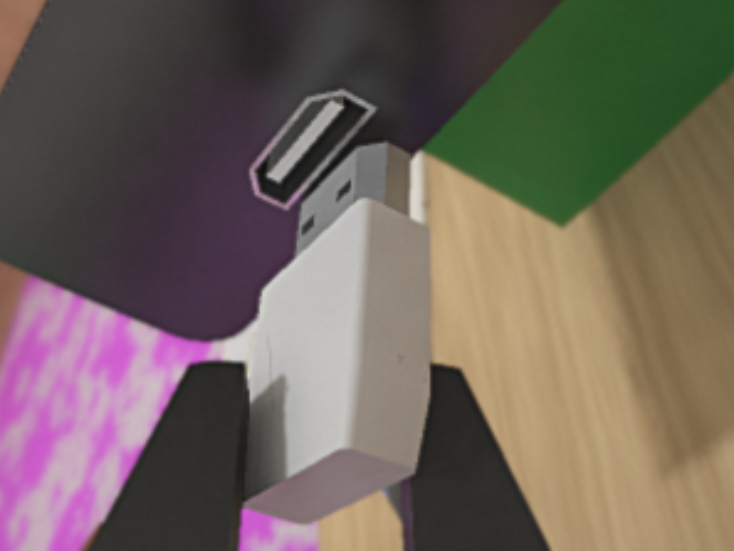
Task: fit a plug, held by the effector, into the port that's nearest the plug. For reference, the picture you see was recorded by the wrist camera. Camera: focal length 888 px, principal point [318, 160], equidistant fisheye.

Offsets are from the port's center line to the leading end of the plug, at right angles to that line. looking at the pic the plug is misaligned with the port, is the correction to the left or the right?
to the left
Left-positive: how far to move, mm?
4.3 mm
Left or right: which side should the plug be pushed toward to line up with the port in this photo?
left
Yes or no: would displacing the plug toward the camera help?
Yes
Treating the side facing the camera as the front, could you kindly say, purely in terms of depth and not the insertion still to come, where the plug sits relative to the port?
Behind it
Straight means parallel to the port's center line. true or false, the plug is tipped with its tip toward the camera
true
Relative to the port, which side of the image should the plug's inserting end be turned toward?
Left
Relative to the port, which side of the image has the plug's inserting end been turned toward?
Right
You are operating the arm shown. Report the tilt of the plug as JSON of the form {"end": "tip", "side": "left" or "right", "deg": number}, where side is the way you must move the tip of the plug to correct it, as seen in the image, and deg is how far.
{"end": "tip", "side": "left", "deg": 4}
